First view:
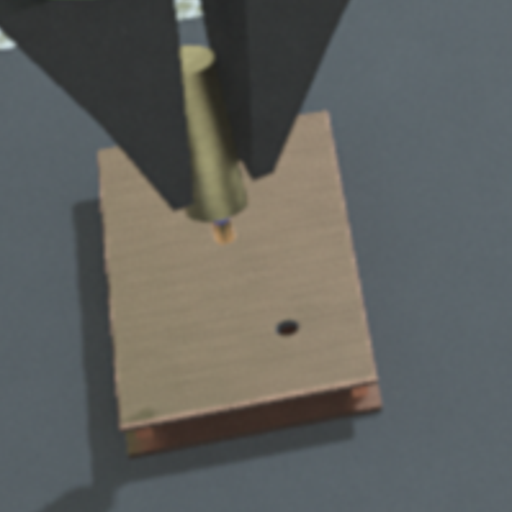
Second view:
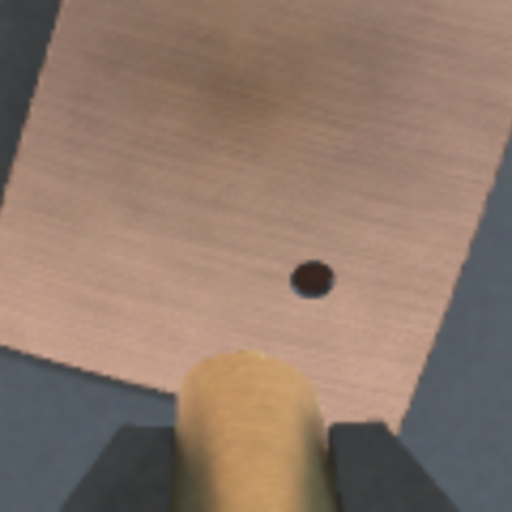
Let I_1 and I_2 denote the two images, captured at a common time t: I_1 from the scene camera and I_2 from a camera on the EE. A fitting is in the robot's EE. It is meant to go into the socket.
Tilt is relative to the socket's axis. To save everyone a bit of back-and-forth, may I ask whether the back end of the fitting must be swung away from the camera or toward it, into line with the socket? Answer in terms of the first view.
Toward
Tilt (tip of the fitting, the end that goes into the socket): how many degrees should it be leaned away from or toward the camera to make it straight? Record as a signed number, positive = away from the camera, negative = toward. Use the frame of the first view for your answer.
4.6°
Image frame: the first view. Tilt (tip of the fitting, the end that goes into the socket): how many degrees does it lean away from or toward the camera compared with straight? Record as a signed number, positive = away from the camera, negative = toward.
-4.6°
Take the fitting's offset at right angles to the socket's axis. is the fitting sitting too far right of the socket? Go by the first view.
no
